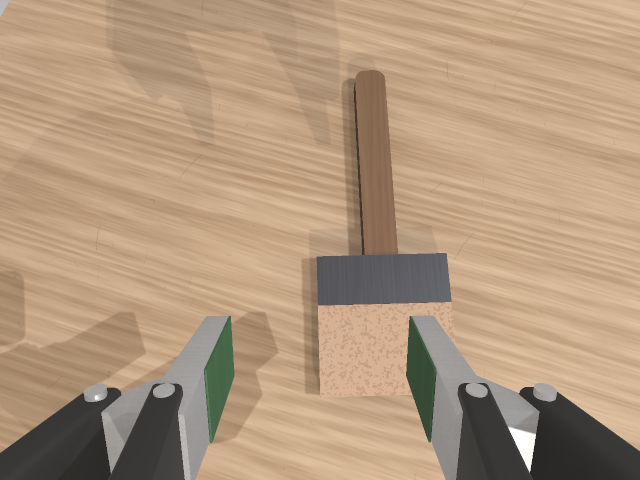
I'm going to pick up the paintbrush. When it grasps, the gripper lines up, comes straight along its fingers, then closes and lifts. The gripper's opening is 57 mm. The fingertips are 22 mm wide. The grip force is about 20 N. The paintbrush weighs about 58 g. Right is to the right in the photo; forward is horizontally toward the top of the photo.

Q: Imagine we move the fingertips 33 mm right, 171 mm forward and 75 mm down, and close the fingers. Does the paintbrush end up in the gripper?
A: No.

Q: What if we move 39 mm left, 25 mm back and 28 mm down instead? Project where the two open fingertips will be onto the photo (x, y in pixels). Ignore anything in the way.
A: (139, 417) and (291, 417)

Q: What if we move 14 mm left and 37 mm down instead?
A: (216, 347) and (356, 347)

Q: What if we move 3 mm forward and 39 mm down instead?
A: (251, 340) and (388, 340)

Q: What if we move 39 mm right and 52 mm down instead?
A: (342, 348) and (471, 347)

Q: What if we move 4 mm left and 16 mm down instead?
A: (231, 347) and (388, 346)

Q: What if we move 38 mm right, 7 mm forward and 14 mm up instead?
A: (351, 320) and (541, 320)

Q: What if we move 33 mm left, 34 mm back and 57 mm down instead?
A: (178, 428) and (309, 428)

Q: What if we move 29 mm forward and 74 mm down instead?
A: (264, 289) and (376, 289)
